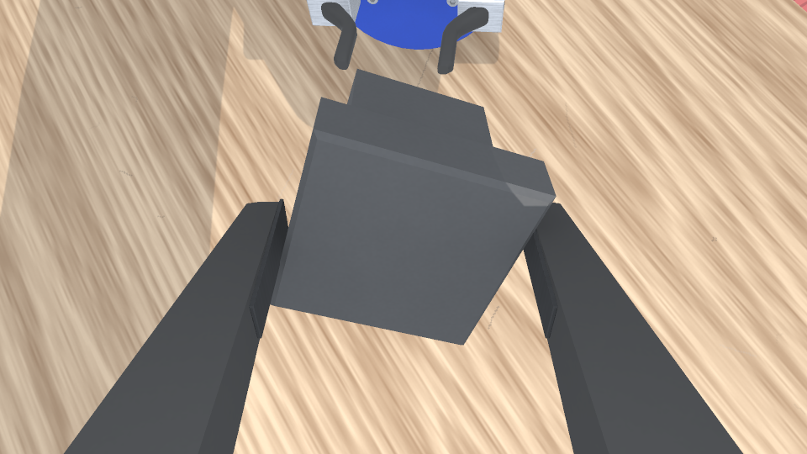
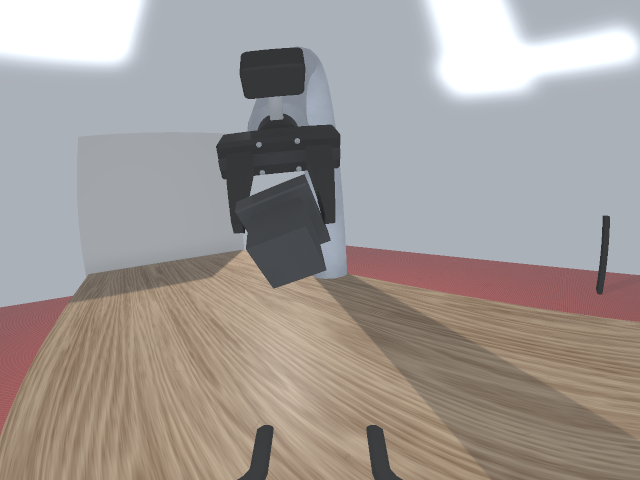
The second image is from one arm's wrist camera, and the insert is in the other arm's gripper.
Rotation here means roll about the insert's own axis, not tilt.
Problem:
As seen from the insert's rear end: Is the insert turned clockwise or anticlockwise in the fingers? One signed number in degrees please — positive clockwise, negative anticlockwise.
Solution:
18
